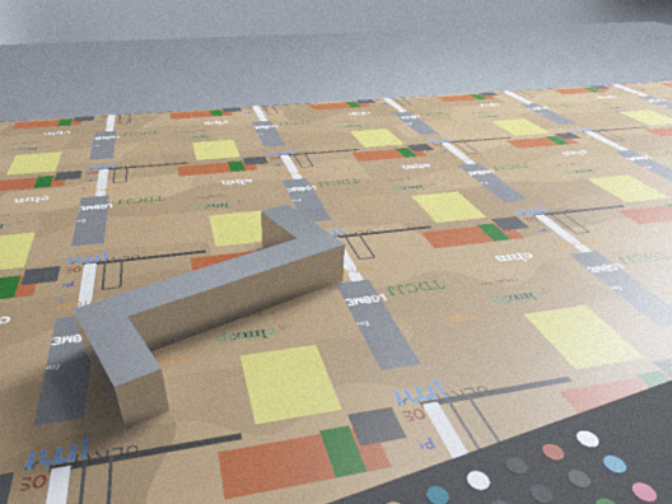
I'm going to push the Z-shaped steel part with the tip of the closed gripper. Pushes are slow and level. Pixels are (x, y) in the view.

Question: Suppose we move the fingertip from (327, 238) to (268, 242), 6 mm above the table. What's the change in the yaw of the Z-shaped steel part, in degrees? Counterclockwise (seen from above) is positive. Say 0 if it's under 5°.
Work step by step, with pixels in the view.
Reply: In the view, it goes mostly left.
The center of mass is at (223, 293). Projected to the push's height, it's at (224, 303).
The push's line passes above the center of mass.
Pushing left, above the center of mass, turns it counterclockwise.
Answer: 11
